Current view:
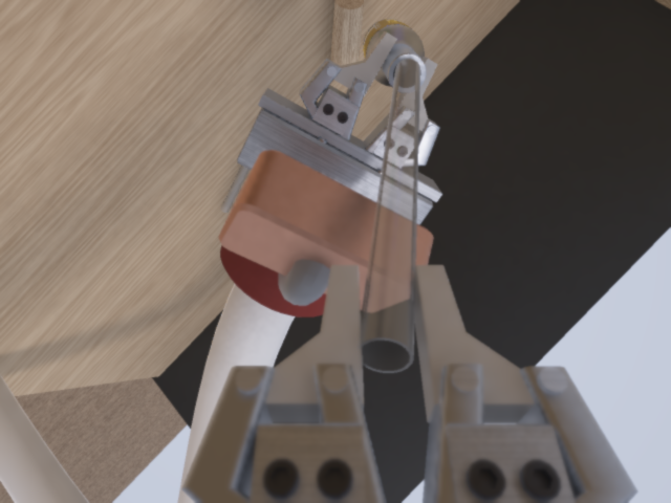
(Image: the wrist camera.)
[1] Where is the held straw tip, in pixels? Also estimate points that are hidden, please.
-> [407, 70]
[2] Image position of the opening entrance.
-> [407, 73]
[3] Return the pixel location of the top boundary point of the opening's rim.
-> [408, 59]
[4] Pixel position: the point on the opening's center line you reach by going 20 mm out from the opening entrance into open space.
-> [413, 83]
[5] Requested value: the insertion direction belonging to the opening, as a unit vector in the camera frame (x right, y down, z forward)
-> [0.01, -0.51, 0.86]
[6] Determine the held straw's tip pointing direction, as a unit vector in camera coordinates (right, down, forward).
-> [0.16, -0.64, 0.75]
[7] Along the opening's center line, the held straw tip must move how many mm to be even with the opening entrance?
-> Hard to tell from nearly end-on: about 0 to 5 mm. A side view would help.
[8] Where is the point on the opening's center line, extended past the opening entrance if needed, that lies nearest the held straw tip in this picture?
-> [407, 74]
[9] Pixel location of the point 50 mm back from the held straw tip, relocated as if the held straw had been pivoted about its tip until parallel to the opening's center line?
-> [427, 97]
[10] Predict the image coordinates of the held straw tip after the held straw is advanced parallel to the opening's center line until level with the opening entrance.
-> [407, 70]
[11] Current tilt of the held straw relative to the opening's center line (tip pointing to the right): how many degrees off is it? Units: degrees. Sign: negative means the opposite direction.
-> 8.3
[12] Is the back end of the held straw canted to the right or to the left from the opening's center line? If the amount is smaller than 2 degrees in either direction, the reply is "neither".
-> Left
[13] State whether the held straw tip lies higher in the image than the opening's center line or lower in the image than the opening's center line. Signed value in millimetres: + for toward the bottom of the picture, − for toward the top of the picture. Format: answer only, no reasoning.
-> -1.6
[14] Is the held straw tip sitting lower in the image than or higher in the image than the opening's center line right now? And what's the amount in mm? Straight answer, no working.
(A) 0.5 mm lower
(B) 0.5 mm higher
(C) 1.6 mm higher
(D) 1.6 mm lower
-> C
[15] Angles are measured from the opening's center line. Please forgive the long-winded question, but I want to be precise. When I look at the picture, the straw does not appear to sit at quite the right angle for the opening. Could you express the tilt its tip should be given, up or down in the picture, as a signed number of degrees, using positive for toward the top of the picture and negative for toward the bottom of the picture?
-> -9.8°
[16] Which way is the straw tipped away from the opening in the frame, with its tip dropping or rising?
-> rising
